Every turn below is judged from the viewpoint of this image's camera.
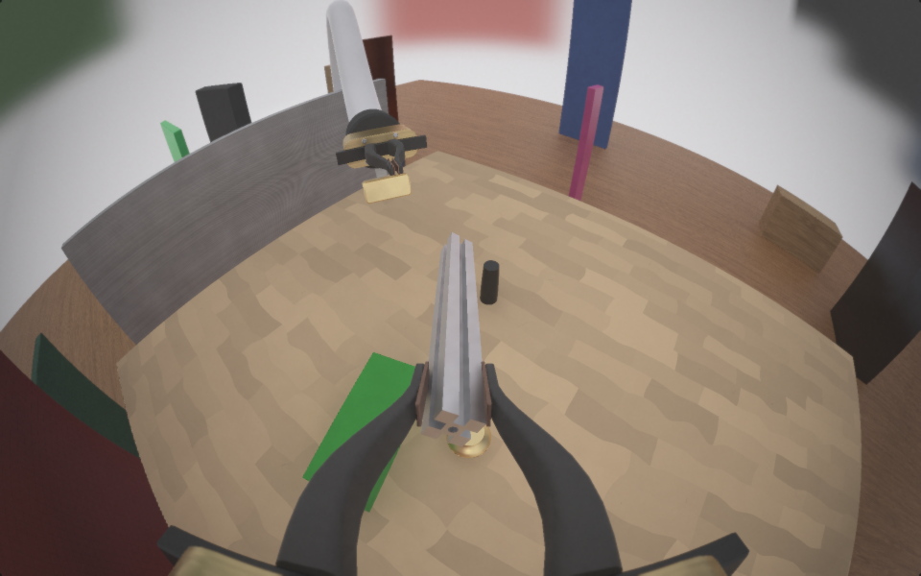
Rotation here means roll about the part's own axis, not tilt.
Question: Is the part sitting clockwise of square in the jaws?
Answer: yes
